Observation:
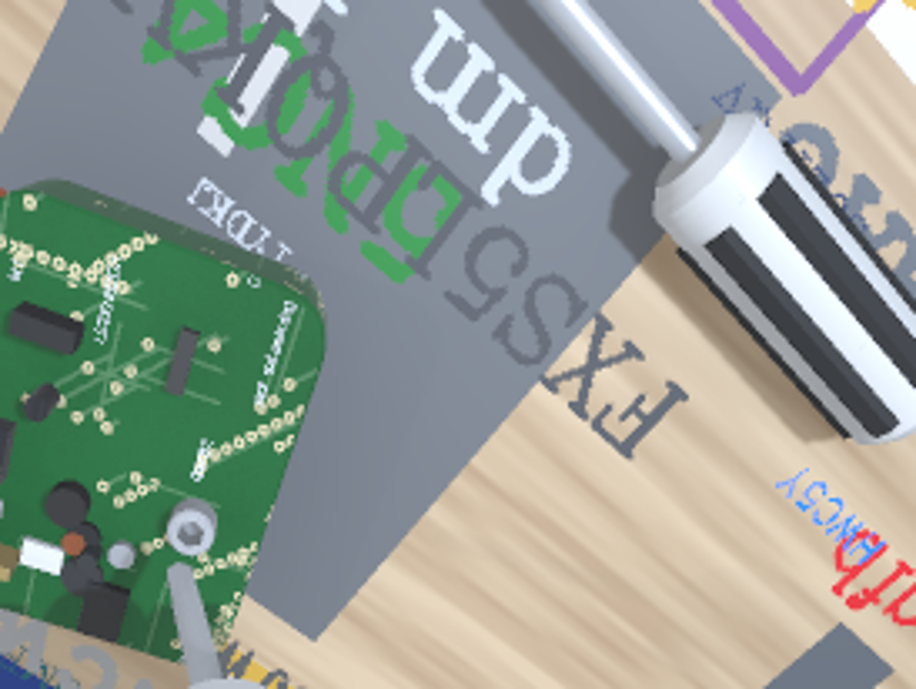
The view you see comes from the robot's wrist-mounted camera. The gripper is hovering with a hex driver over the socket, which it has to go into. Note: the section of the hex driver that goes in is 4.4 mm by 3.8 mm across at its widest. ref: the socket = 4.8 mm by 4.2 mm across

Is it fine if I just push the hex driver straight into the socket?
Not yet. Swing the hex driver's back end 14° left, pivoting on its tip. Turn it 19° clockwise, as seen from its back end. Move the hex driver 0.7 mm away from the camera. Then push it straight in.
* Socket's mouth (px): [190, 534]
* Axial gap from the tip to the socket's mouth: 18.5 mm
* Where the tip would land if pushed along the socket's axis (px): [191, 530]
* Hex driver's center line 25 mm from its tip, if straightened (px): [158, 647]
